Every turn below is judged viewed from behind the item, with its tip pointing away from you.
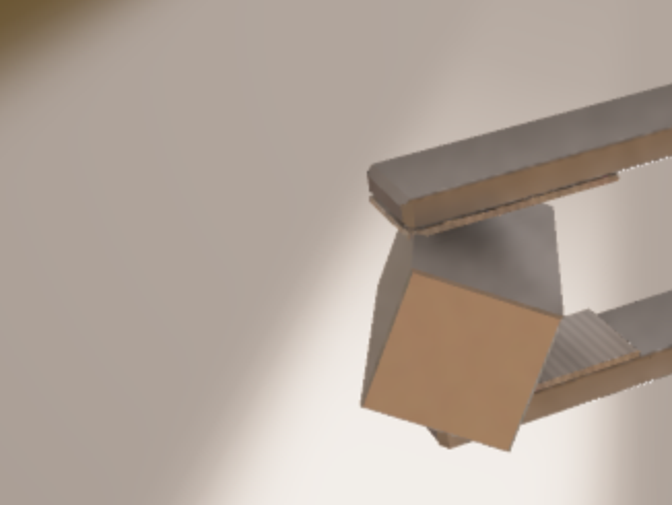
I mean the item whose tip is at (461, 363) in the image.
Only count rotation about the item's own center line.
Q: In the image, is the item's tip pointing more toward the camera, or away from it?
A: toward
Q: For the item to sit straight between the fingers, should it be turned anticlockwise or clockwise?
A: clockwise
